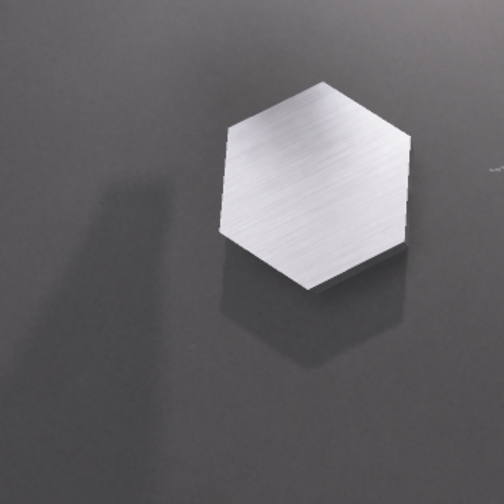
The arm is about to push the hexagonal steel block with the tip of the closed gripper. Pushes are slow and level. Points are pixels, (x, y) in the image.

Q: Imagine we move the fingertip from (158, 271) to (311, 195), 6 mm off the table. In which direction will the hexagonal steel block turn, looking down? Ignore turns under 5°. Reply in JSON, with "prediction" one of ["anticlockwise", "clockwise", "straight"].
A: {"prediction": "straight"}
